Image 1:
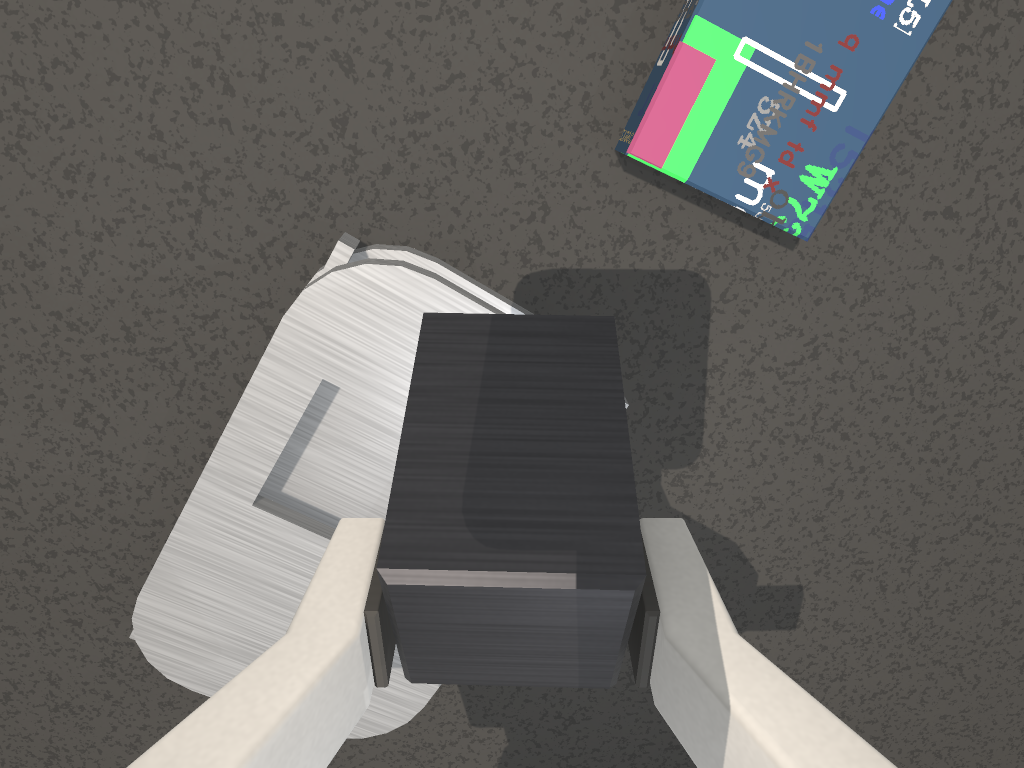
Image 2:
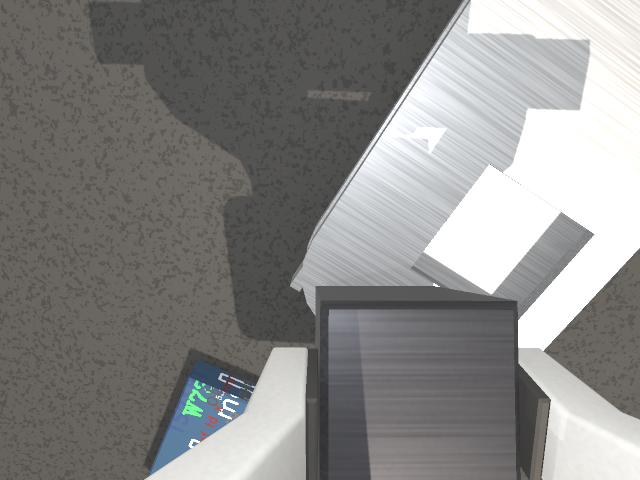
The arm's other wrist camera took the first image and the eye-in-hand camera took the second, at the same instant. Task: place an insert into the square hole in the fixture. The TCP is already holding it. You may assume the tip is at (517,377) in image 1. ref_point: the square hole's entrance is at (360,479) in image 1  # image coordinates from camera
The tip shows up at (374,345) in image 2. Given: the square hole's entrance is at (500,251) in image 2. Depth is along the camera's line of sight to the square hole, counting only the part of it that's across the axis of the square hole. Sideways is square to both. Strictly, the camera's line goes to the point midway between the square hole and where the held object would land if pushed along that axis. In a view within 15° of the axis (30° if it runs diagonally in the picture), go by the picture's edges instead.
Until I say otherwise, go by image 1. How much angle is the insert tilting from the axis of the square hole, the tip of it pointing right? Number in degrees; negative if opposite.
3

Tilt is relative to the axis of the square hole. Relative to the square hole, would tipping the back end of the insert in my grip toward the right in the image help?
Yes
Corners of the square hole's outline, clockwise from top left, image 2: (489,163), (594,234), (509,330), (410,268)
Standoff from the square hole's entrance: 6 mm
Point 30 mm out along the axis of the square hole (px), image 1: (333,585)

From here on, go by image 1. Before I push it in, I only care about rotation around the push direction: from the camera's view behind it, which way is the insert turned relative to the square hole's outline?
Counterclockwise

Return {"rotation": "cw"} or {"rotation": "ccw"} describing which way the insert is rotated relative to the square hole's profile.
{"rotation": "ccw"}

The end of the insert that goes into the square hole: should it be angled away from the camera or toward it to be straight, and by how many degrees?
Away from the camera, 22°

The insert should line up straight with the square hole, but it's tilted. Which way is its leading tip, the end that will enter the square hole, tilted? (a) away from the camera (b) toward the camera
b

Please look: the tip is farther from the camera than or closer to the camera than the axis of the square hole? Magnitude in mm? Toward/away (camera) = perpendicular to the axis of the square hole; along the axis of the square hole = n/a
26 mm closer

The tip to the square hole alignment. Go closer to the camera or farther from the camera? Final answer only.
Farther
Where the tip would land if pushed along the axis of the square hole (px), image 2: (373,332)
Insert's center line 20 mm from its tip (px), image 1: (515,470)
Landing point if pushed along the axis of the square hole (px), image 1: (515,363)
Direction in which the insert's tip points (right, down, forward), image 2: [-0.03, 0.05, 1.00]

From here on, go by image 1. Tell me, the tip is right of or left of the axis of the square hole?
Right

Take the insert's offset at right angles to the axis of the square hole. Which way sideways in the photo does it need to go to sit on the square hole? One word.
left
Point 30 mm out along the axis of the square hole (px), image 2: (553,309)
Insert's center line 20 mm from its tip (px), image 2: (389,363)
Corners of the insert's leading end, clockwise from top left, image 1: (432,313), (605,317), (590,431), (443,427)
